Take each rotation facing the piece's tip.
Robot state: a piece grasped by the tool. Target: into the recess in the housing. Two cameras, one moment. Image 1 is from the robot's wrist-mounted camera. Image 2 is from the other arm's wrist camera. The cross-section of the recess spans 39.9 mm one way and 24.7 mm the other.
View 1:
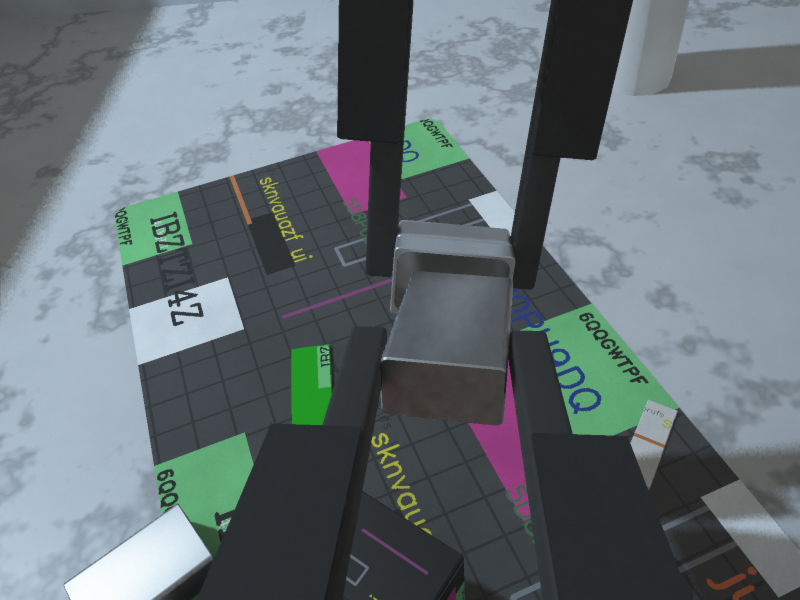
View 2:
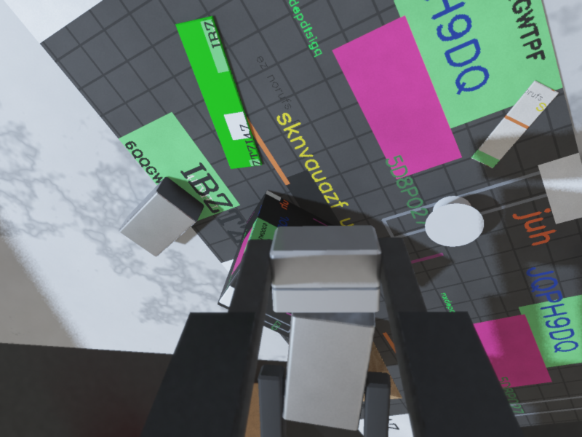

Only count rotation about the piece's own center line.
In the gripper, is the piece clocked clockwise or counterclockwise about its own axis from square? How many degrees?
Counterclockwise, 1°
